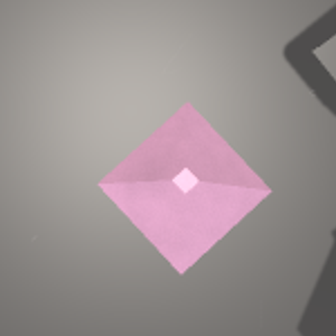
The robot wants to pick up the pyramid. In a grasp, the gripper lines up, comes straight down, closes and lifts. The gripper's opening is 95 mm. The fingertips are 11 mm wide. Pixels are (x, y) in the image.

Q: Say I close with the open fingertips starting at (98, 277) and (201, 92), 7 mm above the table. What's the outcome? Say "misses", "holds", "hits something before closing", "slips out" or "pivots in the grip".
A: slips out
